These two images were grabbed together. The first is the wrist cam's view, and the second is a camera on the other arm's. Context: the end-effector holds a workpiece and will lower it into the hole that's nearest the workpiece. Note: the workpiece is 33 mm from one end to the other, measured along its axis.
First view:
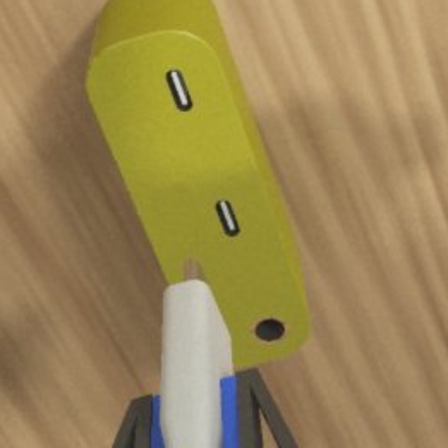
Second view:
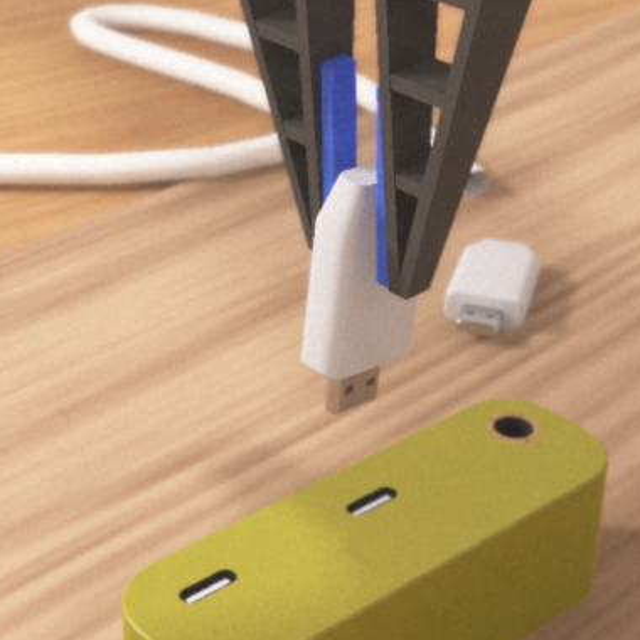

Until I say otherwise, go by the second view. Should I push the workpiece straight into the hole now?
No. Swing the workpiece's back end 3.7° left, pivoting on its tip. Move the workpiece 3.5 mm right and 8.6 mm away from the camera. Then slide it straight in.
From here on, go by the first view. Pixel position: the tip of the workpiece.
x=196, y=275
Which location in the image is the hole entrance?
x=227, y=218
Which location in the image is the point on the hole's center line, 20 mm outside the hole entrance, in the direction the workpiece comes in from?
x=233, y=303
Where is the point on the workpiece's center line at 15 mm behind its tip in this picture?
x=198, y=362
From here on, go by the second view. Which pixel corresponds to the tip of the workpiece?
x=350, y=403
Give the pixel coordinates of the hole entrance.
x=371, y=500
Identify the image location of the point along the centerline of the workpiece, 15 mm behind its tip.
x=362, y=300
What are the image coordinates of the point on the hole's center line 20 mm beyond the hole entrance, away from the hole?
x=378, y=377
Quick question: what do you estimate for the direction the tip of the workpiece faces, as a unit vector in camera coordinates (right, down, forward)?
[-0.07, 0.93, 0.37]
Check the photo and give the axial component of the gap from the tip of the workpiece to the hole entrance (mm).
21.1
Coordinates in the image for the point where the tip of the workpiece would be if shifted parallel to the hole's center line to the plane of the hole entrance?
x=344, y=537
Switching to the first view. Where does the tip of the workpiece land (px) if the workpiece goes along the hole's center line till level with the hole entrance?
x=195, y=187
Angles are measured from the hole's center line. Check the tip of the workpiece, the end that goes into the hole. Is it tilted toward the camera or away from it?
Toward the camera
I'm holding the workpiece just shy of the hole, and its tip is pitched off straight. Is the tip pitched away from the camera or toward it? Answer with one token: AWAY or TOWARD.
TOWARD
